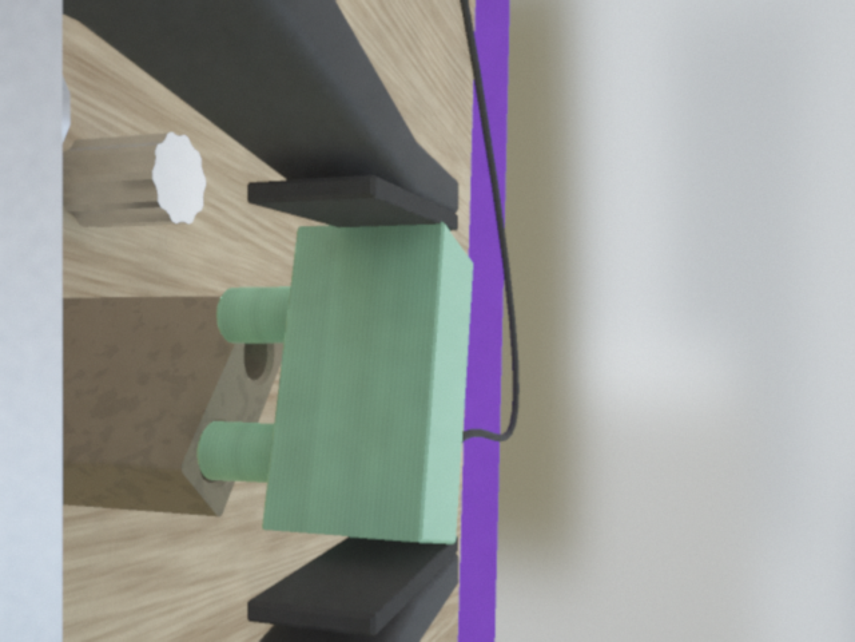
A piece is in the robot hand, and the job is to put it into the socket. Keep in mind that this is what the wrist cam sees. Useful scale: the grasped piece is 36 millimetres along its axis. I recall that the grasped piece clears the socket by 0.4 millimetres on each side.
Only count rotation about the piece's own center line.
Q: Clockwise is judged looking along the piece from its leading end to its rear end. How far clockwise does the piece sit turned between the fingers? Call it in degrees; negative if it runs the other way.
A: -15

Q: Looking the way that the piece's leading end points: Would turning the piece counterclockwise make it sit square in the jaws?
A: yes

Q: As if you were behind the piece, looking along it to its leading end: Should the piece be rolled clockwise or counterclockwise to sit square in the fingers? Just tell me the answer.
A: counterclockwise

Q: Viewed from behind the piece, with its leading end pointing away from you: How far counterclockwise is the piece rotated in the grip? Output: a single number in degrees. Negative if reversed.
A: -15
